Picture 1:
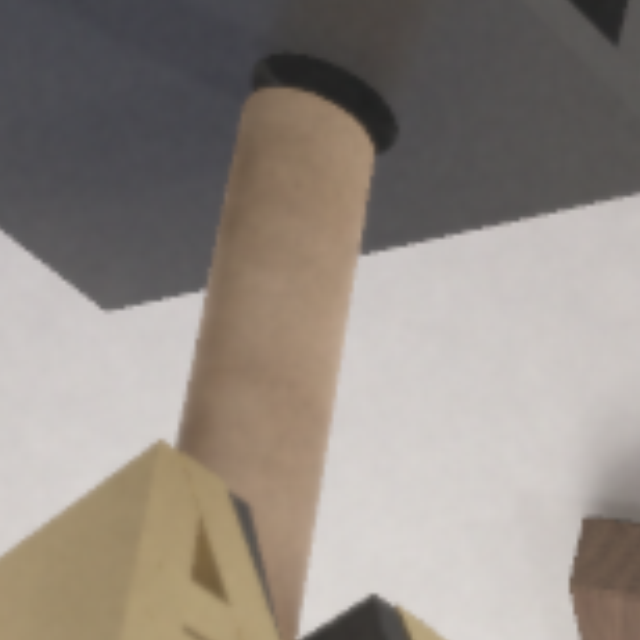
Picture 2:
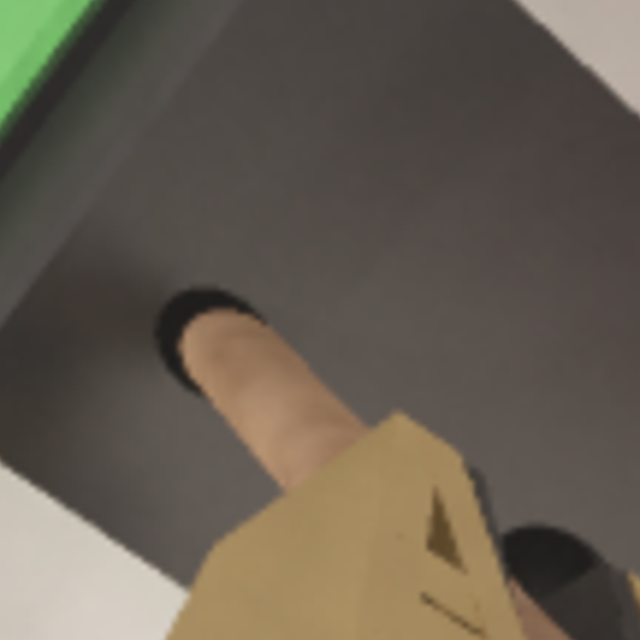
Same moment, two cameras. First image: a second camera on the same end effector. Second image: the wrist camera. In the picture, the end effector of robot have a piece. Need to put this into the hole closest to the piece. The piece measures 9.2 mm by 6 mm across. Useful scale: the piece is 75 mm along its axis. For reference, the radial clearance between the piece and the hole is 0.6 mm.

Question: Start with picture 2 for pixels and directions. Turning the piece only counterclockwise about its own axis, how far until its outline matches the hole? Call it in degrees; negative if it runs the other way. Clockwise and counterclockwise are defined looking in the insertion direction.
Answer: -2
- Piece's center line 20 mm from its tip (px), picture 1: (257, 418)
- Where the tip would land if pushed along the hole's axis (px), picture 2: (222, 349)
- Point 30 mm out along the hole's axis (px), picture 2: (444, 495)
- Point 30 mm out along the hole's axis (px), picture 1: (188, 552)

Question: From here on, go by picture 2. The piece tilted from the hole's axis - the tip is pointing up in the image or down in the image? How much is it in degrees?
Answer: Up, 6°

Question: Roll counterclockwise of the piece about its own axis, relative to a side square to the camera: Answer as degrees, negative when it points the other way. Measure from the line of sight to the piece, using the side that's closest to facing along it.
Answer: +12

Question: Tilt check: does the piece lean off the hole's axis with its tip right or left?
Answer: Right

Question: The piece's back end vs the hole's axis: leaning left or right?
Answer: Left
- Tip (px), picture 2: (237, 359)
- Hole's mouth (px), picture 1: (324, 106)

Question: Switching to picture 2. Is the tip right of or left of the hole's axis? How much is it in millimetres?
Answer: Right, 0.4 mm

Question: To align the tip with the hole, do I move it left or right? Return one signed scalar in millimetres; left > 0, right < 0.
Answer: +0.4
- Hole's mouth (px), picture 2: (217, 346)
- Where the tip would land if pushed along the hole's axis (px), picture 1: (318, 101)
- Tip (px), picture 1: (308, 134)

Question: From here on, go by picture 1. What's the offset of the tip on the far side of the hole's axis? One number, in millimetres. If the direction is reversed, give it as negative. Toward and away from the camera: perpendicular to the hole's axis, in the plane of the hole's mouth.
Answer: -0.3

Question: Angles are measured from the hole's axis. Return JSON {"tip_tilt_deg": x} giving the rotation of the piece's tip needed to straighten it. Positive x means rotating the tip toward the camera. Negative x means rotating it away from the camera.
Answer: {"tip_tilt_deg": 6}

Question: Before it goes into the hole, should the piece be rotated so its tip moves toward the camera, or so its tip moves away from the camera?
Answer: It should be rotated so its tip moves toward the camera.
